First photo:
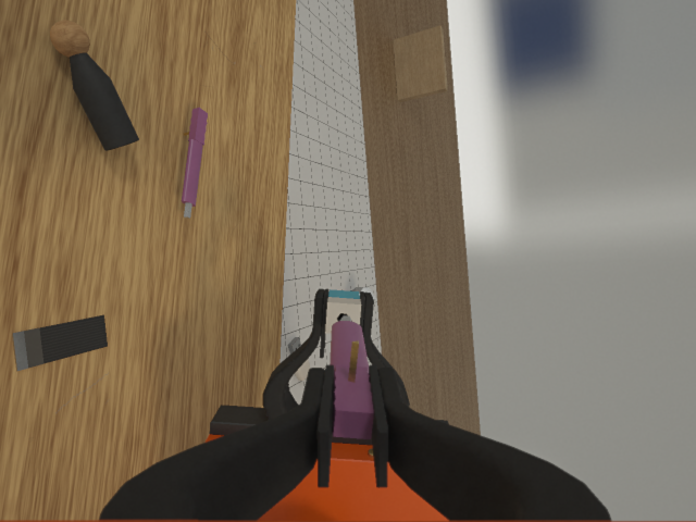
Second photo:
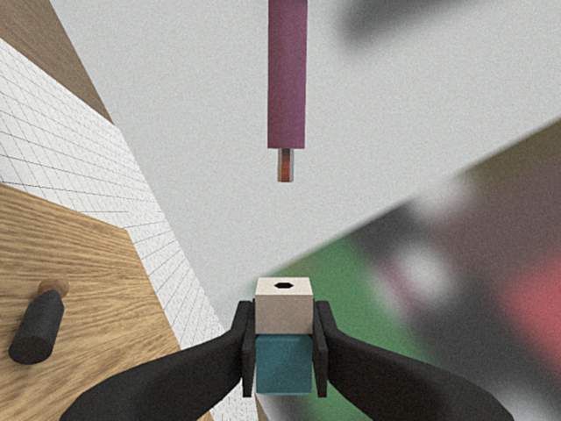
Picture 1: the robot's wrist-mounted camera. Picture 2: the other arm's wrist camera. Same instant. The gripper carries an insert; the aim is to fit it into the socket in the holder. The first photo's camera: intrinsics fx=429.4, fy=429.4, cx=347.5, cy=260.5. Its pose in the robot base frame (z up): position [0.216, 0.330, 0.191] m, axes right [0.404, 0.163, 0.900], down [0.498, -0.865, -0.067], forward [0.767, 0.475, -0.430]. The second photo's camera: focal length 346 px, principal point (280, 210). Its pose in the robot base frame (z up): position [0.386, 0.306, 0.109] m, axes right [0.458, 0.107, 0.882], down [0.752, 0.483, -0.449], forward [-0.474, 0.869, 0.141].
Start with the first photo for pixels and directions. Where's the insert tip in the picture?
(346, 320)
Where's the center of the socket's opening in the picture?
(343, 319)
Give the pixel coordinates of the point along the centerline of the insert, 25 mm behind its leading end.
(347, 345)
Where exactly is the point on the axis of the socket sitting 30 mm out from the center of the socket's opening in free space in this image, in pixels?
(343, 343)
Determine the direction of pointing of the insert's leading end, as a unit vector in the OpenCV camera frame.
[-0.02, -0.14, 0.99]
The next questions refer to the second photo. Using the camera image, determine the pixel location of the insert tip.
(285, 182)
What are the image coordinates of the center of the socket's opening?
(283, 285)
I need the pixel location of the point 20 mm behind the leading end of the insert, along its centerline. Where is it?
(286, 103)
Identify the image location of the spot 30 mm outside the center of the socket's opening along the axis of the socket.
(284, 165)
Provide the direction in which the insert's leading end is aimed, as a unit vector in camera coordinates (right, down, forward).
[-0.01, 0.99, 0.13]
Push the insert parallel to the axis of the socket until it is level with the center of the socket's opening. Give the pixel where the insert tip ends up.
(285, 277)
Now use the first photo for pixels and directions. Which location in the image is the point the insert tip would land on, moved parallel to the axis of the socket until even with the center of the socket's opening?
(345, 303)
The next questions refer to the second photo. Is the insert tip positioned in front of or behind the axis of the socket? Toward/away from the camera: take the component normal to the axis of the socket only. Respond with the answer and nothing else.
behind
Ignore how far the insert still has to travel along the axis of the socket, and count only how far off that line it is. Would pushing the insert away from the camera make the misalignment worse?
Yes
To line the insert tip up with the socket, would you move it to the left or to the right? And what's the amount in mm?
0 mm
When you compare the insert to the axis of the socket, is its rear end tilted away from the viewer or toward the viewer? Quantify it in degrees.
0°
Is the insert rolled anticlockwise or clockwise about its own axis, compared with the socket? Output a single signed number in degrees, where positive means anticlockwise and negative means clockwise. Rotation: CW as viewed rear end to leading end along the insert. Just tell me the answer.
-1
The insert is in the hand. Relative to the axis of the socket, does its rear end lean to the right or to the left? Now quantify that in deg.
1° right
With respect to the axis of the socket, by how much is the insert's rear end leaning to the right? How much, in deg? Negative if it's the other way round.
1
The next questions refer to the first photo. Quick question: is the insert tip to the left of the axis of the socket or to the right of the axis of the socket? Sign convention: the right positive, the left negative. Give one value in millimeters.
1
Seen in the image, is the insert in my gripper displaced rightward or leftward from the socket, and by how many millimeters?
Rightward, 1 mm
